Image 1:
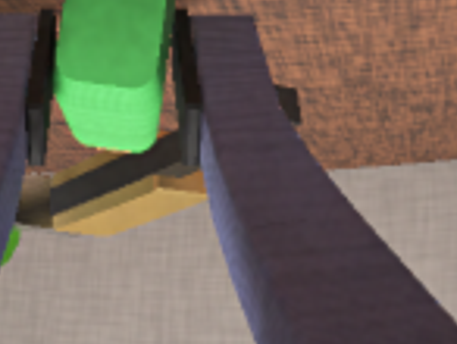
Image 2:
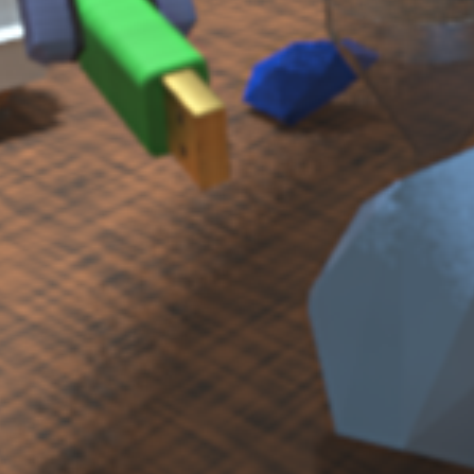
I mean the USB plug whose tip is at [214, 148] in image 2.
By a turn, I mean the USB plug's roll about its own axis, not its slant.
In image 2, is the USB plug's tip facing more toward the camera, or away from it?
Toward
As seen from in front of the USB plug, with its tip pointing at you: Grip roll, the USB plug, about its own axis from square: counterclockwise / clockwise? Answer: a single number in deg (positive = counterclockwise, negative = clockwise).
8
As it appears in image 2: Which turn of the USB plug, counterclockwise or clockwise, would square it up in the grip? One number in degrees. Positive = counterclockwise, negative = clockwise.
-8
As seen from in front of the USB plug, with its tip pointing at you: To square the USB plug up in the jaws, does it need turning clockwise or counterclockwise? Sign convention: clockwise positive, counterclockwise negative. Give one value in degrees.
8
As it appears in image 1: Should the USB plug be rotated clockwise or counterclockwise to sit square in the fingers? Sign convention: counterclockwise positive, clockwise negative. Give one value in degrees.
8
